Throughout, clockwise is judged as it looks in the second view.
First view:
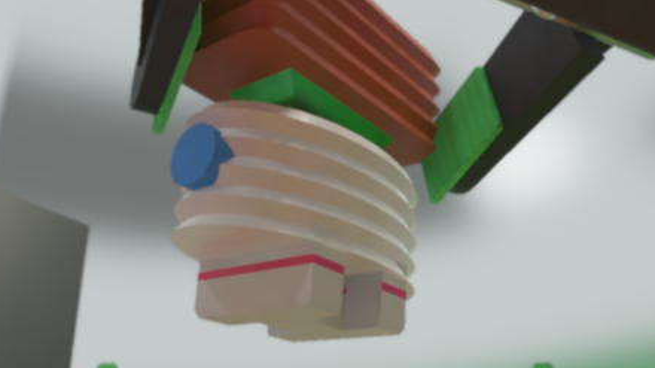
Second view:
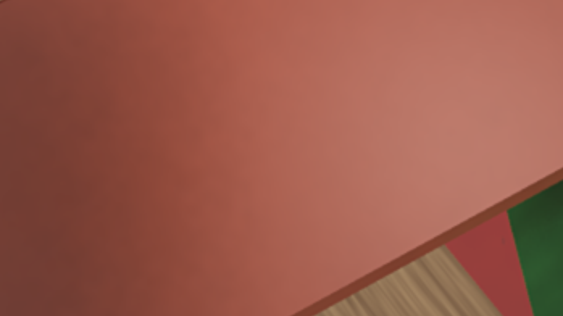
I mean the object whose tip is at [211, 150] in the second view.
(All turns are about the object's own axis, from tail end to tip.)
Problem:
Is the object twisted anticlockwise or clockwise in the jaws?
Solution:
anticlockwise

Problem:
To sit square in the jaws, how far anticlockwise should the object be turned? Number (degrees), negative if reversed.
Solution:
-26

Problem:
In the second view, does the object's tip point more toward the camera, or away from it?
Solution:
away
